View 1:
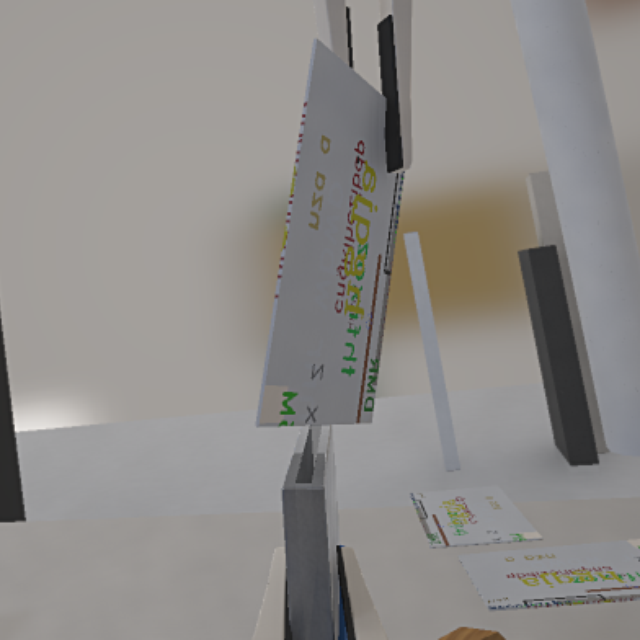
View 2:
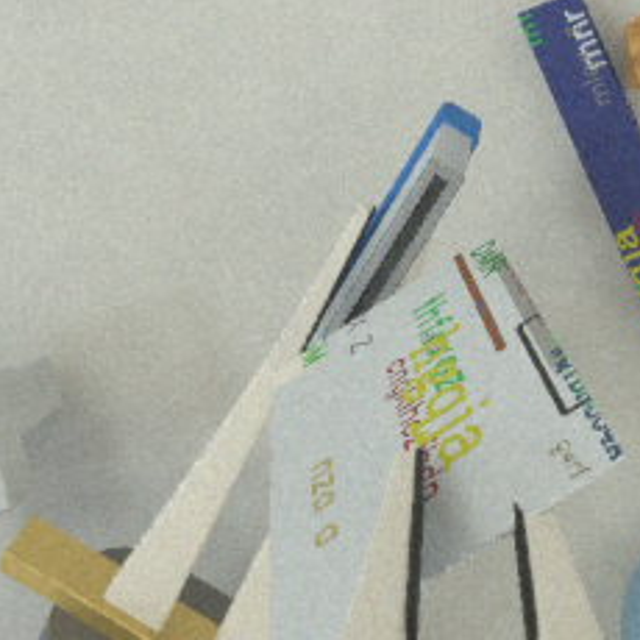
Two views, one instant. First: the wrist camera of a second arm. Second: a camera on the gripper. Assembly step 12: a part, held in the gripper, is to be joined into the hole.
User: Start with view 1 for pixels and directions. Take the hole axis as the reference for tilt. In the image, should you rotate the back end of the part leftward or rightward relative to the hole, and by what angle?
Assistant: Leftward, 12°
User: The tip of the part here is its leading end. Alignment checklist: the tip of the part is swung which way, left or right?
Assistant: left
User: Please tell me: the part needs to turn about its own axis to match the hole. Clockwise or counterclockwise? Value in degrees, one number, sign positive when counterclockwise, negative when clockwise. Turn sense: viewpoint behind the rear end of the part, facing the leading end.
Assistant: +27
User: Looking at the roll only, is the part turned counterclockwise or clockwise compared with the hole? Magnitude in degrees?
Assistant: Clockwise, 27°
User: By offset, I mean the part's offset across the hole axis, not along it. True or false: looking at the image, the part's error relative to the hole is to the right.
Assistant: True
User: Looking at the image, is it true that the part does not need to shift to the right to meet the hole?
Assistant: Yes
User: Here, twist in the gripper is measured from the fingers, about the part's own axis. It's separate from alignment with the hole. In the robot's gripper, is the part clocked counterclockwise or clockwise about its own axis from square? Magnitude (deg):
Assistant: Counterclockwise, 30°
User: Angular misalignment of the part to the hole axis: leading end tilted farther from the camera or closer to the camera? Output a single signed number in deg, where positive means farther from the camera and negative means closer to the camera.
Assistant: -5
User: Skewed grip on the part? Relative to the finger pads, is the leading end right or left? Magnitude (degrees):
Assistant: Left, 9°
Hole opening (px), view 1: (311, 446)
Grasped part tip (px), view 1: (321, 424)
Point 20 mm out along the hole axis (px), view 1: (305, 363)
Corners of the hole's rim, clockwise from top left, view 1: (310, 421), (322, 421), (311, 483), (295, 482)
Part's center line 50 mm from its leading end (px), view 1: (349, 221)
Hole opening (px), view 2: (374, 288)
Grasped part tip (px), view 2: (381, 304)
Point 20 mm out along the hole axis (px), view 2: (360, 325)
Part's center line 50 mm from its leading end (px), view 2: (412, 427)
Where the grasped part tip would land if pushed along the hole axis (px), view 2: (385, 294)
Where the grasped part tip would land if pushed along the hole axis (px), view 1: (322, 446)
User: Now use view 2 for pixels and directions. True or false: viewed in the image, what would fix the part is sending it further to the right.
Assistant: False
